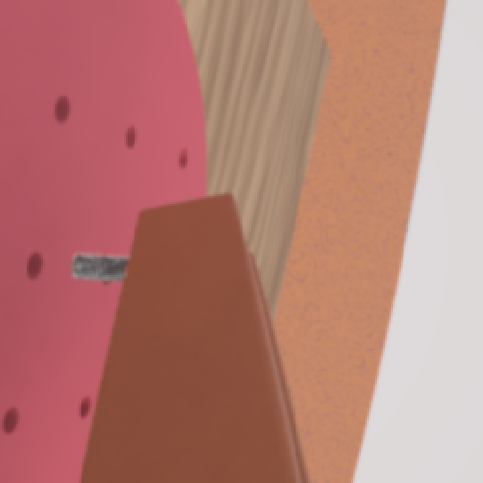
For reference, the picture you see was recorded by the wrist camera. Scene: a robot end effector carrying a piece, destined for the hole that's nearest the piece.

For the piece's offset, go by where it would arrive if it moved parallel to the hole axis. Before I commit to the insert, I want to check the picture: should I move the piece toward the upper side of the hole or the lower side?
Move it toward the lower side in the picture.
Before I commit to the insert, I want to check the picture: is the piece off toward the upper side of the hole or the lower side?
It's off toward the upper side in the picture.
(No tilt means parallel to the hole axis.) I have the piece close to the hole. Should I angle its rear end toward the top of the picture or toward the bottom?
Bottom
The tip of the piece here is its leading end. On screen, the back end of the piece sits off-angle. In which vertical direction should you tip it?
Down
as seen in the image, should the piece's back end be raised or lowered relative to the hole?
it should be lowered.
